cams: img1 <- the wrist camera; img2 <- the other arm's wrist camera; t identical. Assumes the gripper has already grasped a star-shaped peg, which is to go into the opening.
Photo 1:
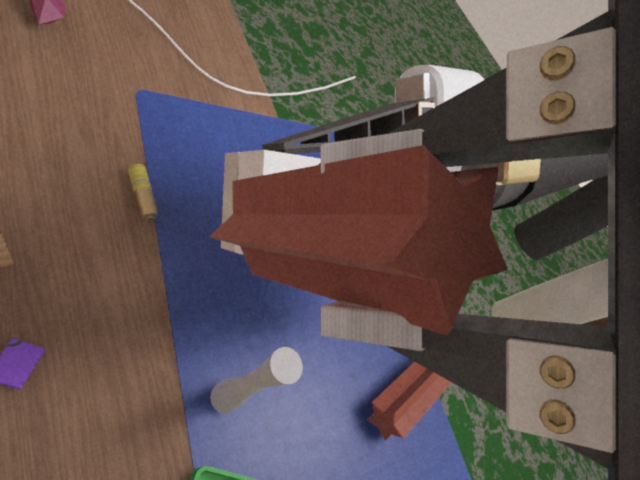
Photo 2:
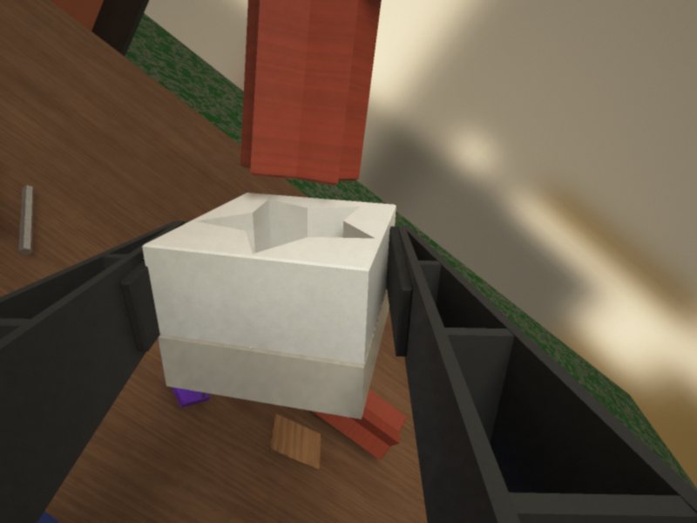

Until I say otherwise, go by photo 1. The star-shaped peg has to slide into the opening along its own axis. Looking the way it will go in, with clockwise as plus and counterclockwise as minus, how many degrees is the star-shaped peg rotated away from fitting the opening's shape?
+22°

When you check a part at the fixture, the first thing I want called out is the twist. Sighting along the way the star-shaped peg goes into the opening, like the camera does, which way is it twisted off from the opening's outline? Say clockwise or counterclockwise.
clockwise

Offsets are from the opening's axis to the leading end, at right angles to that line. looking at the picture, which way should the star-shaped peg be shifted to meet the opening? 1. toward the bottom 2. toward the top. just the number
2

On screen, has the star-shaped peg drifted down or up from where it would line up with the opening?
Down

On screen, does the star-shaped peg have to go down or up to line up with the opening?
Up

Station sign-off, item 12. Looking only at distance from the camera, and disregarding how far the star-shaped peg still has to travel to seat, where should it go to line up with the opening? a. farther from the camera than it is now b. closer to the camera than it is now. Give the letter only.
a

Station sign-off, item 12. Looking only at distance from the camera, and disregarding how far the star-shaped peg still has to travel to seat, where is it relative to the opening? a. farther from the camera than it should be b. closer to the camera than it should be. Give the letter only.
b

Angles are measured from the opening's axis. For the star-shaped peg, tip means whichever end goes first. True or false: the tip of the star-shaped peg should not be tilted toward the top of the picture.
False

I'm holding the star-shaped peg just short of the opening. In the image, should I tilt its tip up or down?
Up

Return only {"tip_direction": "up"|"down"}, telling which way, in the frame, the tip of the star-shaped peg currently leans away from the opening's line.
{"tip_direction": "down"}

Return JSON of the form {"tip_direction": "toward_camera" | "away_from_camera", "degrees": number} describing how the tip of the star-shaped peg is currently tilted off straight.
{"tip_direction": "away_from_camera", "degrees": 7}

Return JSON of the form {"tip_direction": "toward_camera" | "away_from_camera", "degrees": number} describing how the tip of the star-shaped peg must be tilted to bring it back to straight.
{"tip_direction": "toward_camera", "degrees": 7}
